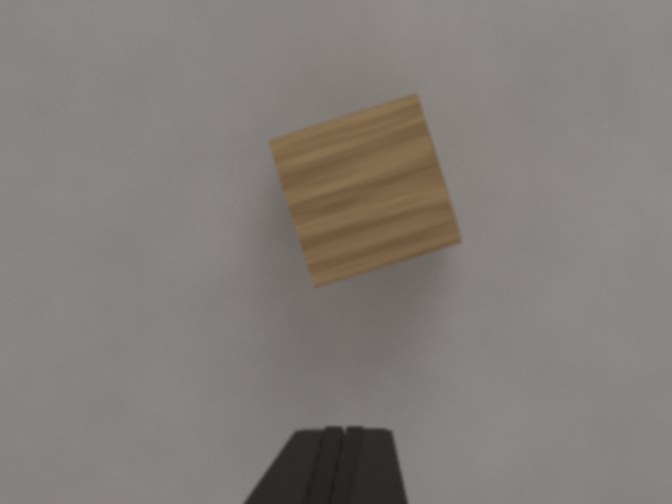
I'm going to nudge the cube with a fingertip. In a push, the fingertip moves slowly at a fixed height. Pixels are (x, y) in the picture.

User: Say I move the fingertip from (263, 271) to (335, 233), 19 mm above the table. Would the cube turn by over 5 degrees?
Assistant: Yes.
